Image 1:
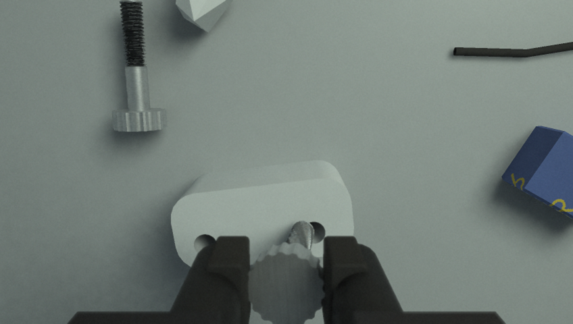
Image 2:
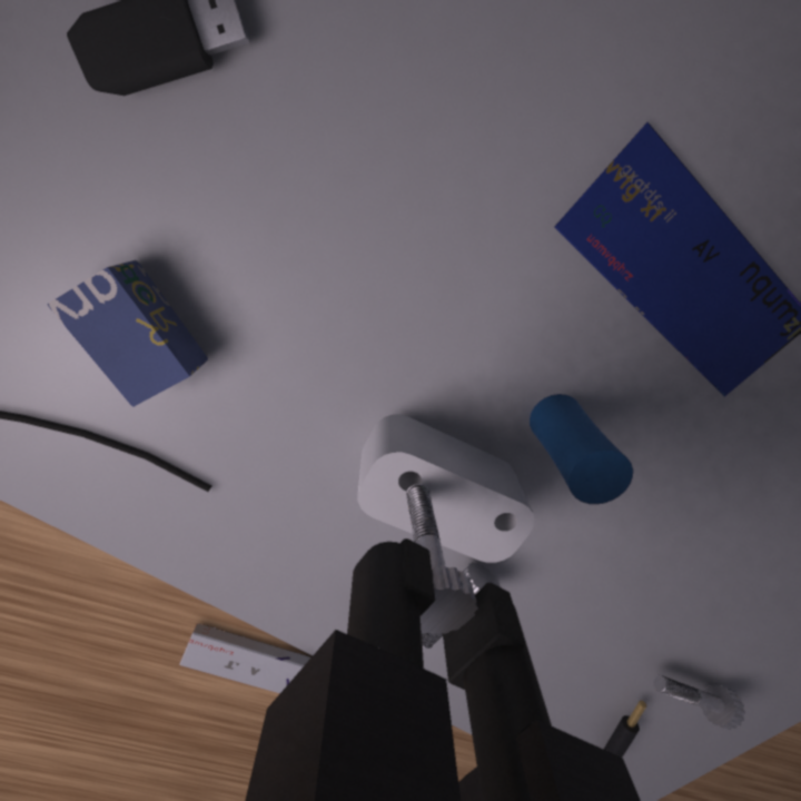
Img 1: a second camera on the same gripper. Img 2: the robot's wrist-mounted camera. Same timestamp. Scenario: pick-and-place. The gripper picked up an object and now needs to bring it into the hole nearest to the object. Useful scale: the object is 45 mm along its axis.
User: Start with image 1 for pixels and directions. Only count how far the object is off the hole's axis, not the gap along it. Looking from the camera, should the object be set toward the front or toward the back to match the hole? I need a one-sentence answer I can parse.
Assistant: It should be set toward the back.
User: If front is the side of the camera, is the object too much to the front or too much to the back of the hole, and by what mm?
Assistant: Too much to the front, 2 mm.
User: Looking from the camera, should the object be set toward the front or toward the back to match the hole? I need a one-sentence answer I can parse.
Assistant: It should be set toward the back.
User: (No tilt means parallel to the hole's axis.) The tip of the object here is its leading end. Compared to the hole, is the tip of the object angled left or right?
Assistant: Right.
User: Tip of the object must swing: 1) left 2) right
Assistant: 1
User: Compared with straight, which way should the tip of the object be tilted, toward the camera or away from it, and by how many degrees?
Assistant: Toward the camera, 5°
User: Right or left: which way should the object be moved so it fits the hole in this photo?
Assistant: right
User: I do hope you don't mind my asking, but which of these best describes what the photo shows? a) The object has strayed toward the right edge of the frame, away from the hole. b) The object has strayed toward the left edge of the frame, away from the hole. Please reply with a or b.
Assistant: b
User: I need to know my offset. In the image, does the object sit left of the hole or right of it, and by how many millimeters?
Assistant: Left of it, 4 mm
